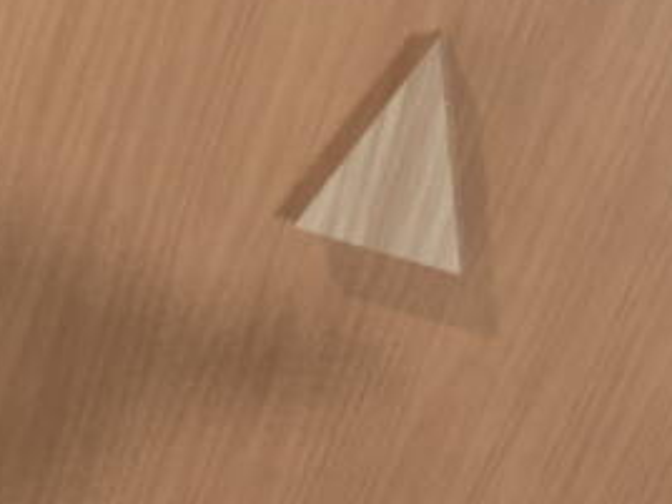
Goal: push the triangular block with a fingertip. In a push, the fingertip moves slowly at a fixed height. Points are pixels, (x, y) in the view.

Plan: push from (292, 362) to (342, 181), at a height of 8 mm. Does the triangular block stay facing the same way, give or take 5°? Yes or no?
No
